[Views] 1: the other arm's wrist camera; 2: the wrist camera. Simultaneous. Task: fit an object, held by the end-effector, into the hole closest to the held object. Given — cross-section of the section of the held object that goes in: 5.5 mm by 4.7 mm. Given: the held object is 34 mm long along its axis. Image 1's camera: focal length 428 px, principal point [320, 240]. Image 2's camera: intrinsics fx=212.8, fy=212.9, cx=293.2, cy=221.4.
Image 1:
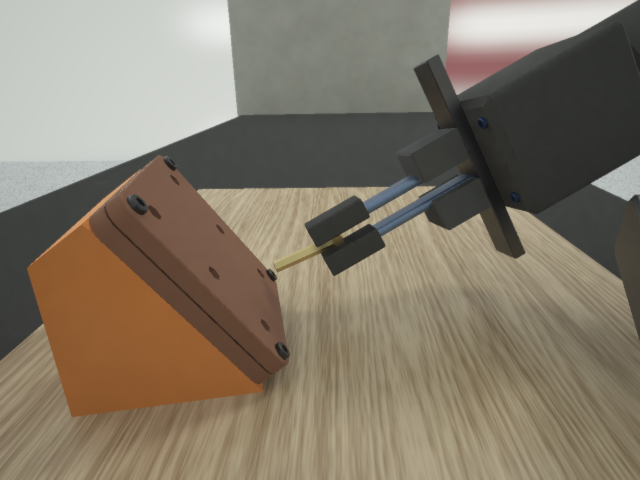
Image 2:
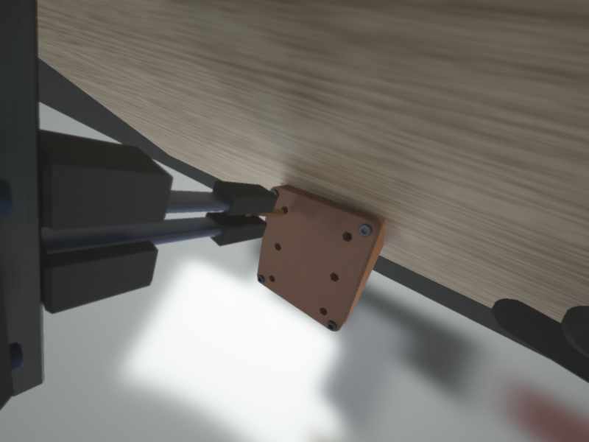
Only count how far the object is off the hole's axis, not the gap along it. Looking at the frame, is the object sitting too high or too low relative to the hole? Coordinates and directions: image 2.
Too low
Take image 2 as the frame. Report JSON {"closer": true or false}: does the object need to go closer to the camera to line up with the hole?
{"closer": false}
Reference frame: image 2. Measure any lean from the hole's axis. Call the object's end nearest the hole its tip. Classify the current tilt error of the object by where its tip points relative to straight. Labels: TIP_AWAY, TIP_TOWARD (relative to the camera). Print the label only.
TIP_AWAY
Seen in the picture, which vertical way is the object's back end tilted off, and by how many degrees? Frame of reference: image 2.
Up, 13.0°
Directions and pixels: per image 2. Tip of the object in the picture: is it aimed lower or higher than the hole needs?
lower
